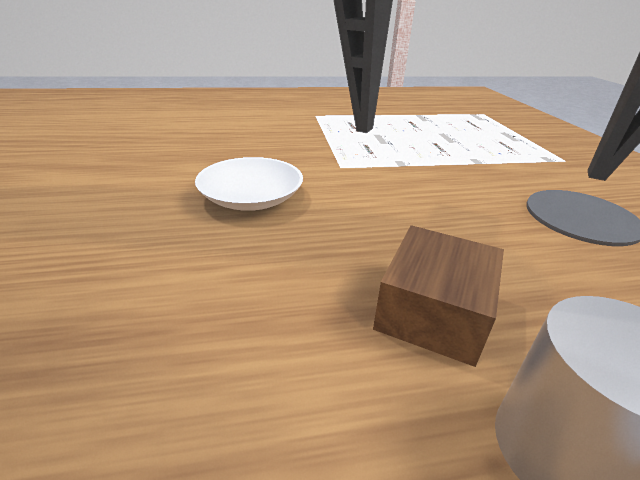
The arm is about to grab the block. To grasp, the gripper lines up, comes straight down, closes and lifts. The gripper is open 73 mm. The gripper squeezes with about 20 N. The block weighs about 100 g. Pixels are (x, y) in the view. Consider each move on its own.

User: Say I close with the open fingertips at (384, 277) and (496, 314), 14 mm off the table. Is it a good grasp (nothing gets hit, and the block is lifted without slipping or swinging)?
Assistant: Yes.

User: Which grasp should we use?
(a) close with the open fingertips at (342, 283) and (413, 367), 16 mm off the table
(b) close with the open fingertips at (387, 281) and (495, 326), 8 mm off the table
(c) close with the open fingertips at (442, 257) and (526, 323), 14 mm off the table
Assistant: (b)

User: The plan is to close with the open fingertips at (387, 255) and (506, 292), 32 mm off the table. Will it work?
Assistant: Yes.

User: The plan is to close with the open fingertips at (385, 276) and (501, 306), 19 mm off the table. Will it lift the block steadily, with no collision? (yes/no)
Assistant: yes

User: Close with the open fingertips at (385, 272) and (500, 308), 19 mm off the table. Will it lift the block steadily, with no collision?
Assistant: Yes

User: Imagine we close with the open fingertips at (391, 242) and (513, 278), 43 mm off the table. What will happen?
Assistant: The fingers miss it, and close on air.

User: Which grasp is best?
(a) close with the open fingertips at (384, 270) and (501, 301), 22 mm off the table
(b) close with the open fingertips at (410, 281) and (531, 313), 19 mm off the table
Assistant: (a)
